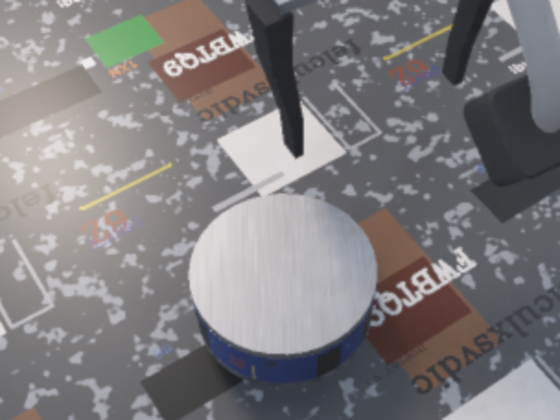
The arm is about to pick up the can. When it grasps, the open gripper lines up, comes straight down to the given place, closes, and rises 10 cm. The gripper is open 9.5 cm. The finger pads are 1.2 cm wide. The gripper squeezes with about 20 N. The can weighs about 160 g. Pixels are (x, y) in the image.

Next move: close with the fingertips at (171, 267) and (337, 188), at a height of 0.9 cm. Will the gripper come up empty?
Yes
